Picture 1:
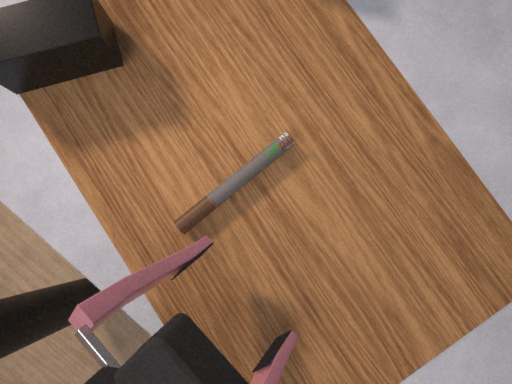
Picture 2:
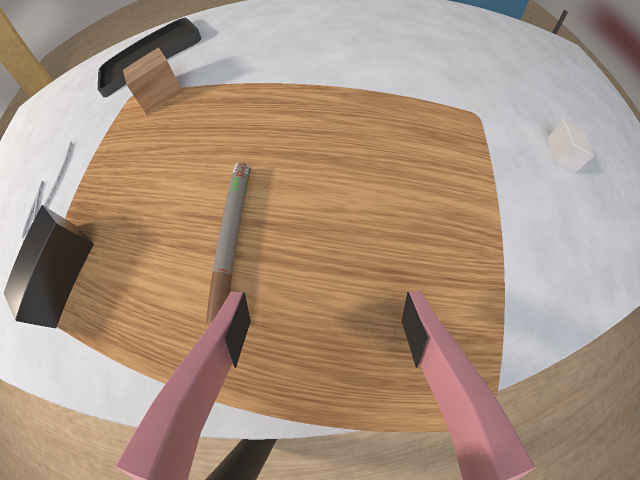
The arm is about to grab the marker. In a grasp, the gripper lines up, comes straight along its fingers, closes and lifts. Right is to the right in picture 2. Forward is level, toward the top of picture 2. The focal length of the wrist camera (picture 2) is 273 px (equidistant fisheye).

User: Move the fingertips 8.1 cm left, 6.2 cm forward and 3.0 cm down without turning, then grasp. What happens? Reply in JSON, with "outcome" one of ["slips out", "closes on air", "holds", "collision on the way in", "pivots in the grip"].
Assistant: {"outcome": "holds"}

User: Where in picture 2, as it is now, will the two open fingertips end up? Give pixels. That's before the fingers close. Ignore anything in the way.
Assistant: [174, 233] and [283, 232]

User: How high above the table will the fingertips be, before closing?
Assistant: 1.5 cm
